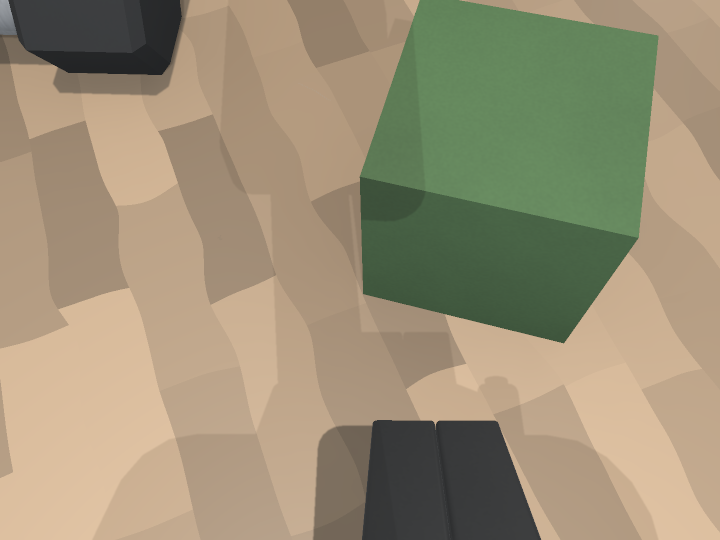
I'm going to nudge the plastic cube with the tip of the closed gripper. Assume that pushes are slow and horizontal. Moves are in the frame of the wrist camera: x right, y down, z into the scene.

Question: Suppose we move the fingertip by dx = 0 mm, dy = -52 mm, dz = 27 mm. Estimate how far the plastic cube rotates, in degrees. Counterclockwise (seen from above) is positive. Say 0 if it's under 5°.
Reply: -19

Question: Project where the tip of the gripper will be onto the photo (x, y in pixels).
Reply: (417, 173)

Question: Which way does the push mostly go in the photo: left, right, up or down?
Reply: up
